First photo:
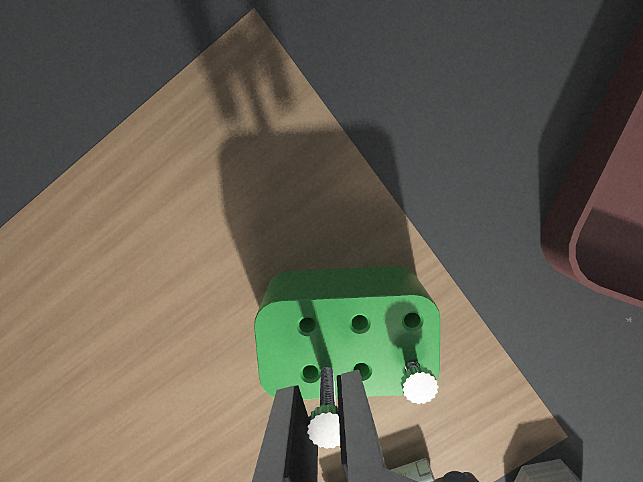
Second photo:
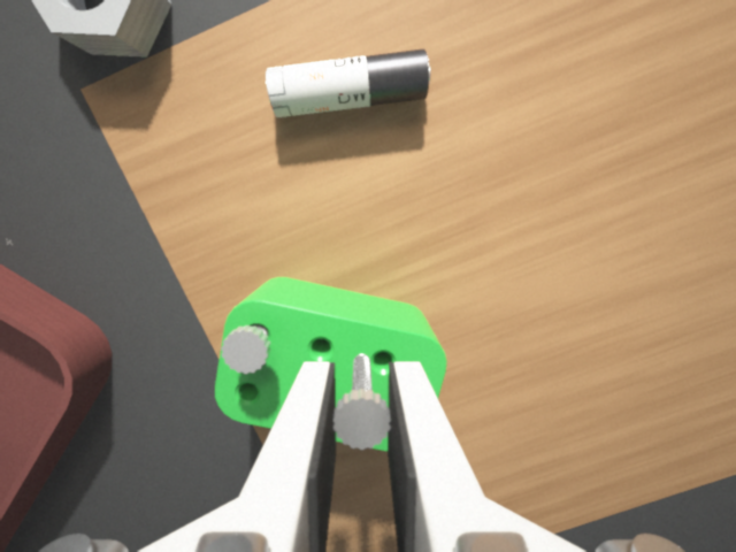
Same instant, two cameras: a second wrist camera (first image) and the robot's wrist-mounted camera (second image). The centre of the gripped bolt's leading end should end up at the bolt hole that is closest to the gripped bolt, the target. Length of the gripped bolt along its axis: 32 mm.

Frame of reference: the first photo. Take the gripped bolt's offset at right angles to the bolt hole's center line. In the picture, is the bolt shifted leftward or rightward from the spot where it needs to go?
It's shifted rightward.
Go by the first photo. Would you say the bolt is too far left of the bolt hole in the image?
No
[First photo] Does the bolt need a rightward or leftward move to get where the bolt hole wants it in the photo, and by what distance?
Leftward, 6.1 mm
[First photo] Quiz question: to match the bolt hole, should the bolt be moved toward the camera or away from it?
Away from it
